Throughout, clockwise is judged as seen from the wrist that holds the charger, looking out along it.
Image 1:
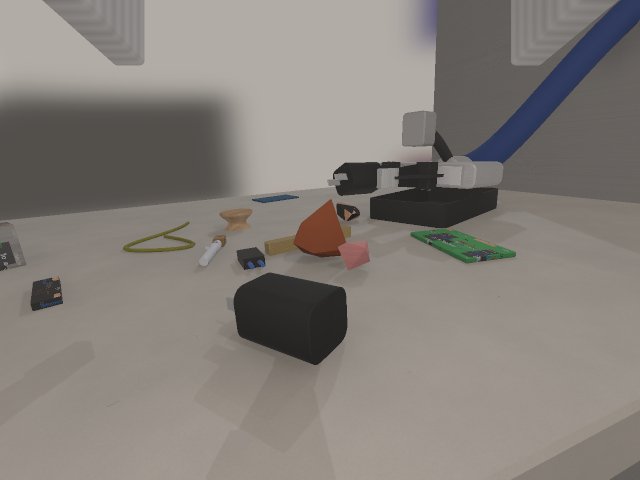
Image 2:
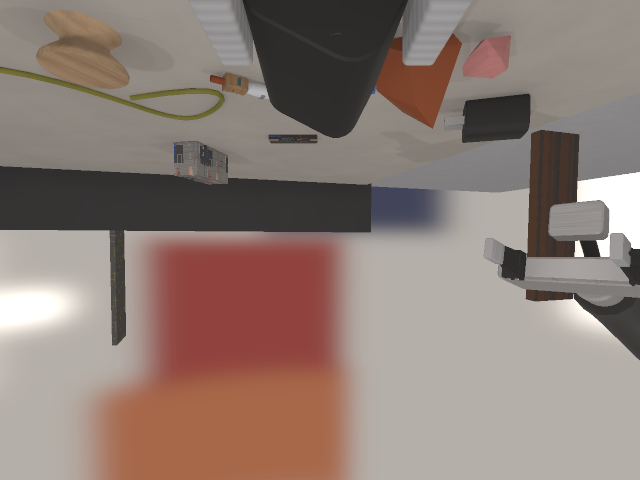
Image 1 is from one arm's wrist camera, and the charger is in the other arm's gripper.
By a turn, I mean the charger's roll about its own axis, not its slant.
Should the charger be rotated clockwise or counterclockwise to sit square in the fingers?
Counterclockwise
